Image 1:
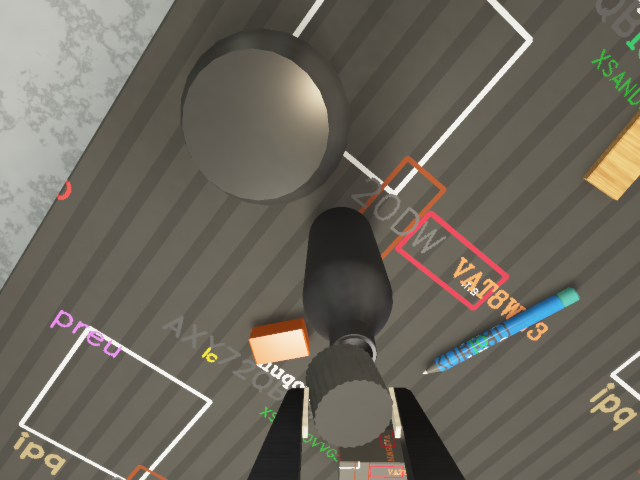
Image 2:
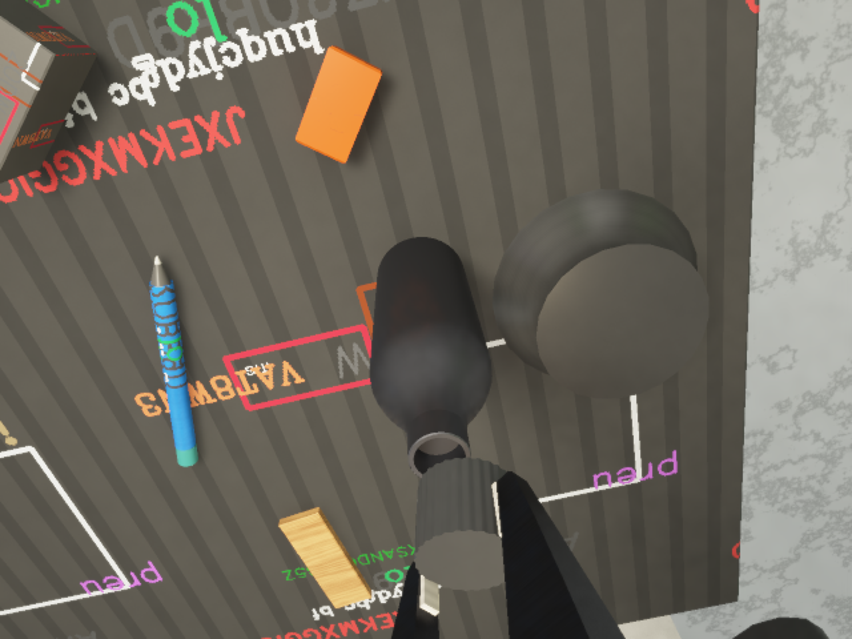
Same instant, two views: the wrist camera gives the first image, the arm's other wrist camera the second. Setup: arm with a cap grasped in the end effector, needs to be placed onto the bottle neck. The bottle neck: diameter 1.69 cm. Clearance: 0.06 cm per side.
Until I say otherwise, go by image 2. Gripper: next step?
Swing the cap's tail end 6° right and 9° closer to the camera, pivoting on its leading end. Move the cap 5.5 mm left and 1.9 mm farther from the camera. Then guide it straight on.
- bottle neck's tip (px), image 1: (353, 355)
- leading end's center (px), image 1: (340, 374)
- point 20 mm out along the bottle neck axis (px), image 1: (357, 393)
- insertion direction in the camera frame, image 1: [0.00, -0.35, 0.94]
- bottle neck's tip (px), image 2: (439, 458)
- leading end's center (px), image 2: (465, 489)
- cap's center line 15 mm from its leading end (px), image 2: (467, 546)
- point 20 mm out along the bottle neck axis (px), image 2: (445, 515)
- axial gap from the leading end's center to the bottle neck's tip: 14.3 mm
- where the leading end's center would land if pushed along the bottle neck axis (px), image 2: (459, 450)
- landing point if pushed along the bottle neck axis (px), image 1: (339, 348)
